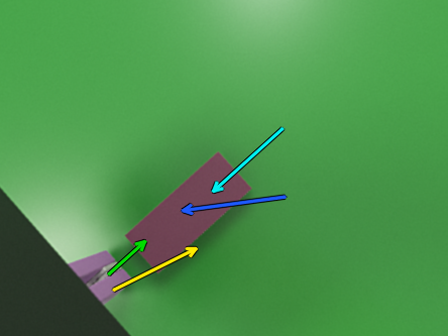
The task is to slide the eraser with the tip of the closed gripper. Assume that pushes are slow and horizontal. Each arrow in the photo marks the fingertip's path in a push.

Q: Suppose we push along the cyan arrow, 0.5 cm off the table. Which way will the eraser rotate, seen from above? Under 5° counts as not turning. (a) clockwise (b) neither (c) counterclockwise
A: b
